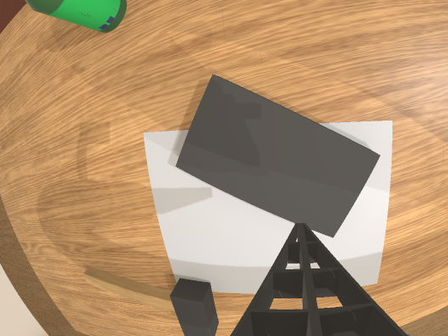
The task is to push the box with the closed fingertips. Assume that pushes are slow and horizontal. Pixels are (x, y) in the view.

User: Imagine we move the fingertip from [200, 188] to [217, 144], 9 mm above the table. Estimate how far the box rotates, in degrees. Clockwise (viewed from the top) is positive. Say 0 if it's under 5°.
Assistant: 20

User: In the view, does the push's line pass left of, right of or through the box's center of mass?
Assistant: Left of it

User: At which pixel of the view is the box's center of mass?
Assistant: [276, 159]
